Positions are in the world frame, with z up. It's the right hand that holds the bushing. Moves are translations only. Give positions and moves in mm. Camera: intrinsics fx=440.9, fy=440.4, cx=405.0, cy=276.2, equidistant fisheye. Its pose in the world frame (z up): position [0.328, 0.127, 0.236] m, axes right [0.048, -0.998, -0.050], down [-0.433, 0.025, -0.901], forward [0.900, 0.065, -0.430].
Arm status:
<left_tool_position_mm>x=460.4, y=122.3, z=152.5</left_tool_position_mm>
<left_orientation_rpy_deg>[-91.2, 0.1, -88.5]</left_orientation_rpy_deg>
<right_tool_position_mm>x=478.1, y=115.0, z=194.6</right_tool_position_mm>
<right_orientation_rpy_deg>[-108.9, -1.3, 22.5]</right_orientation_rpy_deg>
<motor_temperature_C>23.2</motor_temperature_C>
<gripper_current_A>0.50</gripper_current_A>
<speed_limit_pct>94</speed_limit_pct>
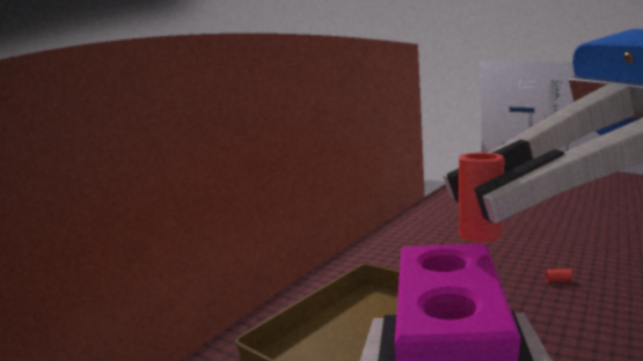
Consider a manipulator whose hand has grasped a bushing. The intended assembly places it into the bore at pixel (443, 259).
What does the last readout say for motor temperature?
23.2 C
